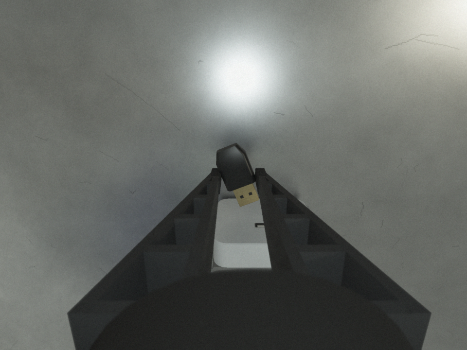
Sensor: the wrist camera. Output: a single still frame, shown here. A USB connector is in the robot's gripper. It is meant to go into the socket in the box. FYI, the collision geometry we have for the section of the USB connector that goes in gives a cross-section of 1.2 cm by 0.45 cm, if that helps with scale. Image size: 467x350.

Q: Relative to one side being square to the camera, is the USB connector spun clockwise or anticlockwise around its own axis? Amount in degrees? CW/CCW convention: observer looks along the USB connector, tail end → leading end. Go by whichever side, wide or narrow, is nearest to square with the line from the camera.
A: clockwise, 6 degrees
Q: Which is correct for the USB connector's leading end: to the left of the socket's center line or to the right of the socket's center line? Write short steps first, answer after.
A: Leading end at [249, 202], socket at [265, 225]
Gap along the axis ≈ 12.8 mm
Pushed straight in, it lands at [249, 221]
Its miss has a component of 16.9 px to the left
Scale that way ≈ 1.7 px/mm
Offset = 16.9 / 1.7 = 9.9 mm
Answer: left
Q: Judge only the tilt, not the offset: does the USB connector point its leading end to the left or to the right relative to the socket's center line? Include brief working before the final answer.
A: Leading end at [249, 202]
30 mm back along its center line: [230, 156]
If it were straight, that would be at [250, 152]
The difference has a component of 20.1 px to the left
At about 1.8 px/mm, that's 20.1 / 1.8 = 11.2 mm
Its tail end leans asin(11.2 / 30) = 22° that way, so its leading end points to the right
Answer: right
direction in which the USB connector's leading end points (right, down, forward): [0.37, 0.88, 0.30]
